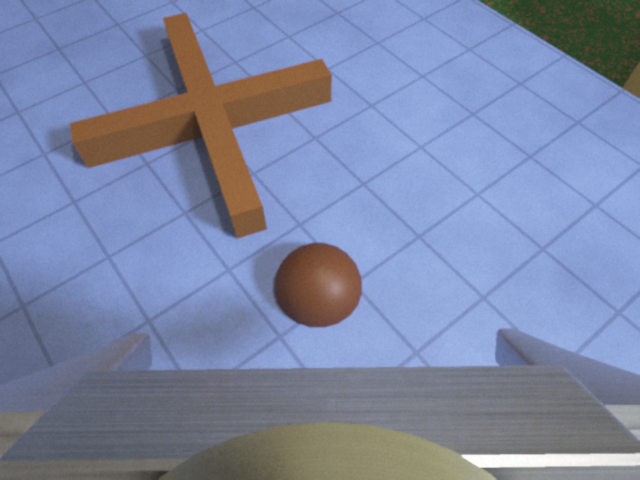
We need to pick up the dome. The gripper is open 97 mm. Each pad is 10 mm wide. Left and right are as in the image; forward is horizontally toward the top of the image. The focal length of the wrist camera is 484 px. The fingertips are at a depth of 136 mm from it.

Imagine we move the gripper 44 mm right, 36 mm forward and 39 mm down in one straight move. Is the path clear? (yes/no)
yes

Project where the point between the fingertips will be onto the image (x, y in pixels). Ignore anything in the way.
(435, 291)

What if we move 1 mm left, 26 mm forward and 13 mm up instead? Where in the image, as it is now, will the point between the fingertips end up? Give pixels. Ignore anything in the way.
(318, 244)

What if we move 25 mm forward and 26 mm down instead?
(323, 303)

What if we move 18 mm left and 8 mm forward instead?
(262, 319)

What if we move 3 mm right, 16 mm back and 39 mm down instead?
(331, 434)
